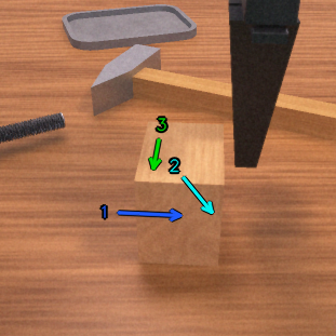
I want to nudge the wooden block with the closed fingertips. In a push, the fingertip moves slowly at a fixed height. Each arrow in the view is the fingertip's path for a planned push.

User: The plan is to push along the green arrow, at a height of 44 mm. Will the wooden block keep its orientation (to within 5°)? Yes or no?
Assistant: No
